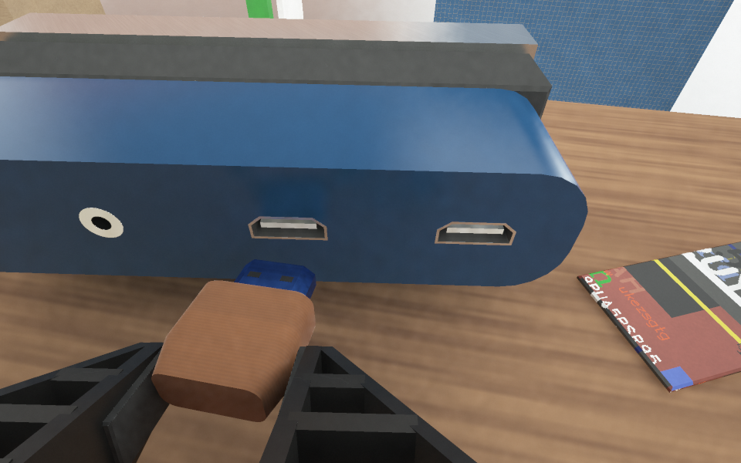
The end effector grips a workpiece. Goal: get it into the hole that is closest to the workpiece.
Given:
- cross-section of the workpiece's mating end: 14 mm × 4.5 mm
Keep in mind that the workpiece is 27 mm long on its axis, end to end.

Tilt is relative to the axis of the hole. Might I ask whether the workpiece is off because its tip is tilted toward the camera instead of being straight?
No
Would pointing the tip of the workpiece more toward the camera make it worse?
No
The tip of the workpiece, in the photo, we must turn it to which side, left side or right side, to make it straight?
left
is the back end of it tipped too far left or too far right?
left
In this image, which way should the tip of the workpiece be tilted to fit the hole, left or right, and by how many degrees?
Left, 11 degrees
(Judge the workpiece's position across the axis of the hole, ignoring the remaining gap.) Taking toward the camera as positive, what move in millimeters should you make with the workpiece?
4.0 mm
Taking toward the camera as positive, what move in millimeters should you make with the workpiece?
4.0 mm
